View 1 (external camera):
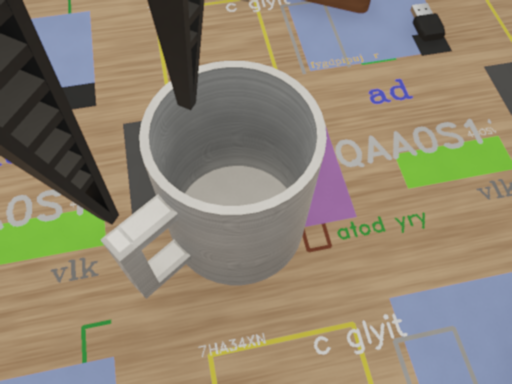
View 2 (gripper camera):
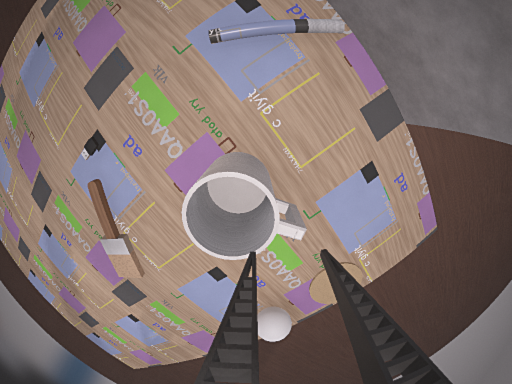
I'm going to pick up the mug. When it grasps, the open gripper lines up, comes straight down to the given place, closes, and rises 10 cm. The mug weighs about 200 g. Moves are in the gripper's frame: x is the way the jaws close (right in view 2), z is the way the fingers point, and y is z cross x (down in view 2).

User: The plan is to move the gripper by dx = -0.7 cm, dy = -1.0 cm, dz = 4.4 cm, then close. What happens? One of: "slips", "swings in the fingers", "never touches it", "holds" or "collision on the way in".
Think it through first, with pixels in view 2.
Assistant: Open fingertips: (246, 210) and (298, 209)
Their height above the table: 7.4 cm
Way in: clear.
The fingers overlap it by 1.2 cm from their tips.
Width at the pads: 0.4 cm
Once gripped, the pads press on it head-on.
Weight: about 200 g
Center of mass: (241, 198), 2.9 cm horizontally from the middle of where it's gripped
The pads can hold that.
Answer: holds
